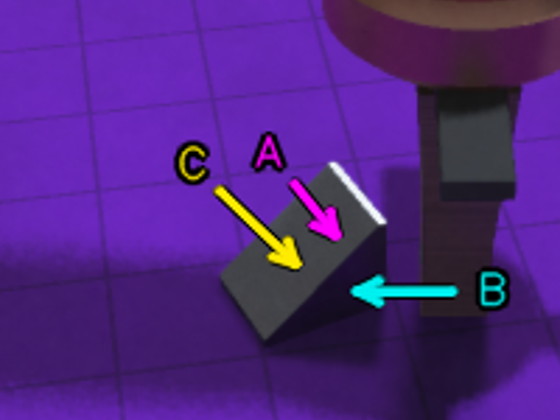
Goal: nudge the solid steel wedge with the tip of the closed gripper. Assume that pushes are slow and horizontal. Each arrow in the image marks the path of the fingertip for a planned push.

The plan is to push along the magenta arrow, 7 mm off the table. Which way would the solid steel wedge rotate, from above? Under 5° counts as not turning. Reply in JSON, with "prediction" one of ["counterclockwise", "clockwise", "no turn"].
{"prediction": "clockwise"}
